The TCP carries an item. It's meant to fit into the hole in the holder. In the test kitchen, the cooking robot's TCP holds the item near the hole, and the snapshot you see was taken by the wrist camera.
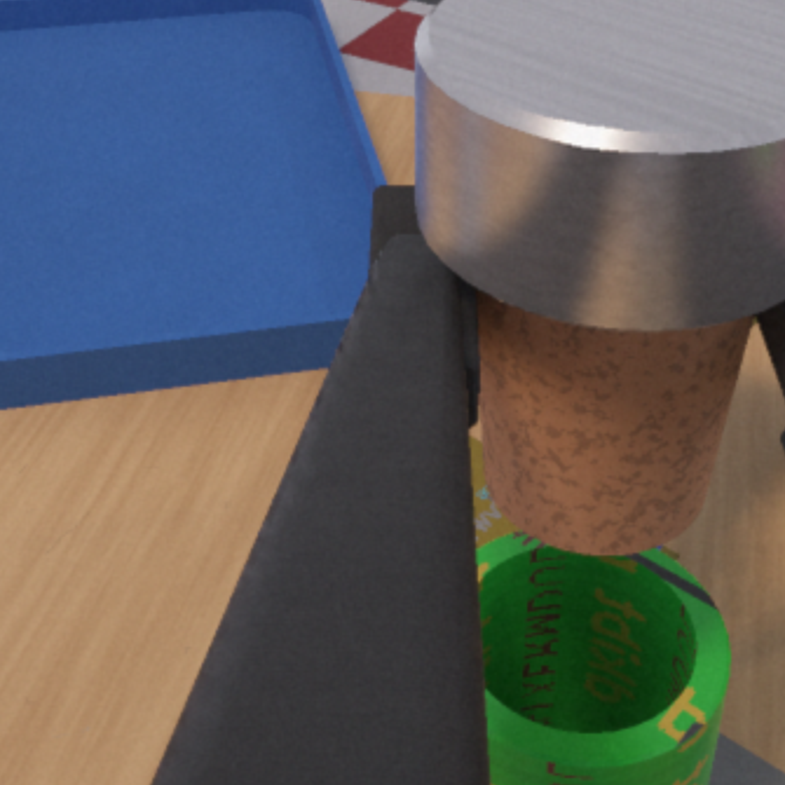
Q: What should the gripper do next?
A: It's lined up and straight, so slide it straight in.

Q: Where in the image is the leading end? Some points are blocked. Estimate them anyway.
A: [594, 472]

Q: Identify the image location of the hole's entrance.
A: [578, 632]

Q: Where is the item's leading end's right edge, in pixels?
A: [706, 486]

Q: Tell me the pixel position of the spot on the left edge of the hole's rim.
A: [462, 615]

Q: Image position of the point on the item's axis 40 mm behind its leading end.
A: [630, 103]

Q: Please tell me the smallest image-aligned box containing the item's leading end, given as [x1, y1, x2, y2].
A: [484, 401, 705, 555]

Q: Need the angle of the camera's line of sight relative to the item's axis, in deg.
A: 47°

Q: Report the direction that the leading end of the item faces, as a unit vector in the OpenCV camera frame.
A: [0.00, 0.84, 0.54]

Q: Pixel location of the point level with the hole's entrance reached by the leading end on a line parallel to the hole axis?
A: [578, 632]

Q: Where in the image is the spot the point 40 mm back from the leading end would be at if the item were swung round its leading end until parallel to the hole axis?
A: [630, 103]
